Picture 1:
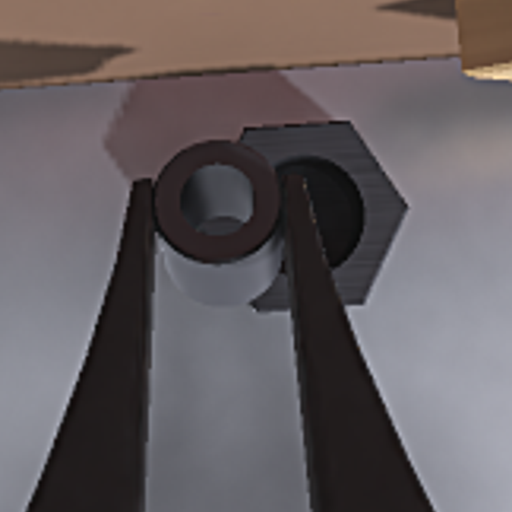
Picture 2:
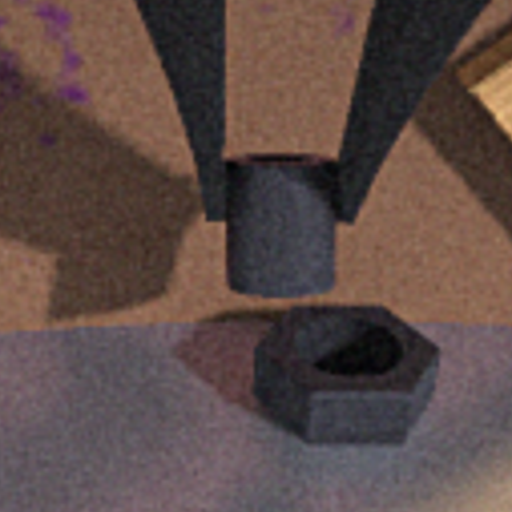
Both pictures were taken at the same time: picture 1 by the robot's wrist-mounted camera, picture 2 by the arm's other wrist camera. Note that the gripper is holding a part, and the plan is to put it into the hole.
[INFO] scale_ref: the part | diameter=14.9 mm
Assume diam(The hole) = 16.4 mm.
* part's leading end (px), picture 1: (223, 248)
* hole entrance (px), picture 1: (304, 215)
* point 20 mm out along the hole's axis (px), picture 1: (313, 208)
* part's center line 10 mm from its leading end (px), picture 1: (220, 222)
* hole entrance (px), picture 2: (349, 345)
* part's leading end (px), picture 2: (281, 284)
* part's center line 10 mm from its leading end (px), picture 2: (280, 214)
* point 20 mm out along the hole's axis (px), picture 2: (361, 229)
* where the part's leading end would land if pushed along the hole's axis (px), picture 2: (277, 360)
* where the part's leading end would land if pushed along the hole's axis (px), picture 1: (223, 250)
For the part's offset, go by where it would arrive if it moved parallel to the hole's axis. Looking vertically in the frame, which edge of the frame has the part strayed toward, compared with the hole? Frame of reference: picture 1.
The bottom edge
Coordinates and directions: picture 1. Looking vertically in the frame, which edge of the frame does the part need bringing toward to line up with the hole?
The top edge
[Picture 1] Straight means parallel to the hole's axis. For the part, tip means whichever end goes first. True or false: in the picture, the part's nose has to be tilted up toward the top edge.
True
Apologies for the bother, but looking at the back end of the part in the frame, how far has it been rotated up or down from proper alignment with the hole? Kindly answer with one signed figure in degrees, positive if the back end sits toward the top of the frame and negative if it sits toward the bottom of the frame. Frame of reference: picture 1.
+17°
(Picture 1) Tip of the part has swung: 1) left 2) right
2
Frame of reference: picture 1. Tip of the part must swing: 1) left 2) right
1
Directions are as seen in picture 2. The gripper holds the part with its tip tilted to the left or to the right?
The tip is tilted to the right.
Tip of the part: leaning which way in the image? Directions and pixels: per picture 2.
Right
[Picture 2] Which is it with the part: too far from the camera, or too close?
Too close to the camera, 6 mm.
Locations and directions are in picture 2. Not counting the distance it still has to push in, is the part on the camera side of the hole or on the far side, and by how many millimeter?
On the camera side, 6 mm.
